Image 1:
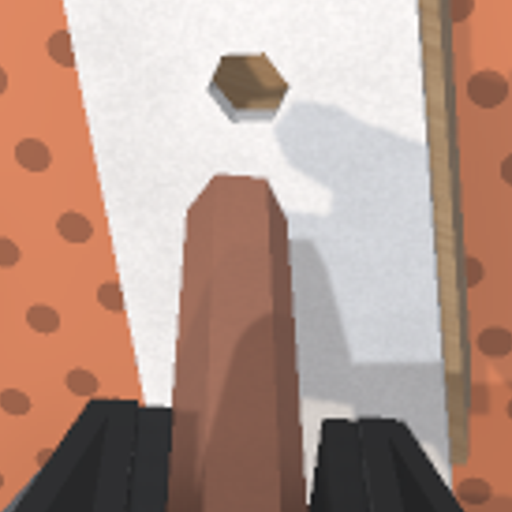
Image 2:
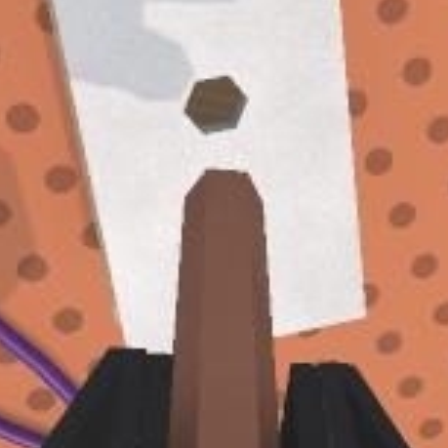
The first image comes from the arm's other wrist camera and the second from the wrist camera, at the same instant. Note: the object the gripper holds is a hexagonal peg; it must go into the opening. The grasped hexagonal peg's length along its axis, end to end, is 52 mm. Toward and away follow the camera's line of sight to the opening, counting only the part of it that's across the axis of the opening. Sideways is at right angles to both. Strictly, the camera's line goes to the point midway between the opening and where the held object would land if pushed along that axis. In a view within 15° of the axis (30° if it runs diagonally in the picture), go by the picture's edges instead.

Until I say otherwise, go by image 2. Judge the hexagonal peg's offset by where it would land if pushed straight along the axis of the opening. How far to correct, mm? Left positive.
-4.3 mm
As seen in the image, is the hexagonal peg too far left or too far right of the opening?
Too far left
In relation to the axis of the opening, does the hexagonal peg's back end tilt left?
Yes
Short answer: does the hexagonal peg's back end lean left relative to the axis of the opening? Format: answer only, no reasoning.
Yes
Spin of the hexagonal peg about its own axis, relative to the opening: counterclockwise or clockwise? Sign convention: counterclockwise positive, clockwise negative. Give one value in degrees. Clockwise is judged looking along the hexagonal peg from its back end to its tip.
-12.8
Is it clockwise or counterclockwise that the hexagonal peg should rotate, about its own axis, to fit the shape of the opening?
Counterclockwise
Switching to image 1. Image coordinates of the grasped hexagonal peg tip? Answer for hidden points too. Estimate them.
[236, 214]
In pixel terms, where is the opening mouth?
[247, 88]
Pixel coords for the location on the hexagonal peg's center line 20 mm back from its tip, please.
[236, 329]
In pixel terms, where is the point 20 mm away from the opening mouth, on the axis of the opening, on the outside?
[214, 167]
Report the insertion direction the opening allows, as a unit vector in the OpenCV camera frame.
[0.16, -0.47, 0.87]
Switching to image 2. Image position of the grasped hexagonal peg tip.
[224, 200]
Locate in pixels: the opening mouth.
[215, 105]
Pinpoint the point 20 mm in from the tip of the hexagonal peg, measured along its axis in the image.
[223, 289]
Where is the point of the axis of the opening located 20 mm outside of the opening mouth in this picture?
[241, 158]
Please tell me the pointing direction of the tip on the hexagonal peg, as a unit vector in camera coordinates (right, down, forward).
[-0.02, -0.45, 0.89]
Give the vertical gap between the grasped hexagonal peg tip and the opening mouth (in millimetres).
30.6
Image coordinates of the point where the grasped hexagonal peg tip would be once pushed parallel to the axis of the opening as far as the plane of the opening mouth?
[187, 111]
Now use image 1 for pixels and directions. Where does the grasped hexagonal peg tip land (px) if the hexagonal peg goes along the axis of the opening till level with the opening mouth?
[283, 85]
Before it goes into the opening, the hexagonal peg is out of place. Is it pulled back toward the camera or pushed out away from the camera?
Pulled back
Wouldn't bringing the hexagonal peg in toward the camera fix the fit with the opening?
No
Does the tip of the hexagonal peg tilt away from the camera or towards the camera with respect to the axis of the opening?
Away
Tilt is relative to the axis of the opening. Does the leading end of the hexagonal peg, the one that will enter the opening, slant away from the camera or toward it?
away
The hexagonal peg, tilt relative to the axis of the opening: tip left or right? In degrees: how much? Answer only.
9.1° left
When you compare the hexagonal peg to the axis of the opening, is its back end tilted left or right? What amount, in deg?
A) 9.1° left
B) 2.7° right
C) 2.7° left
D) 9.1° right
D
